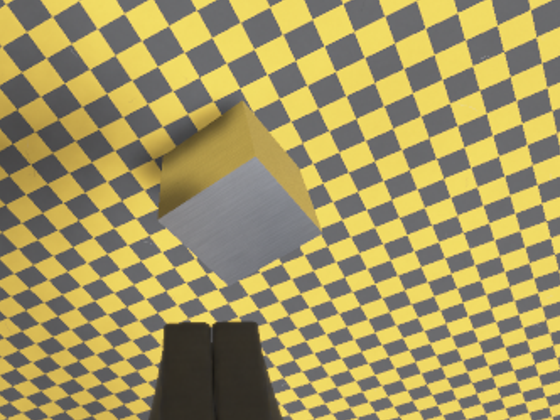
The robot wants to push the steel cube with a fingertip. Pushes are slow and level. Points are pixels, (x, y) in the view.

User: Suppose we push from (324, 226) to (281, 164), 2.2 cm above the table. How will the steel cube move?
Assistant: It slides, and turns counterclockwise by about 40° (seen from above).
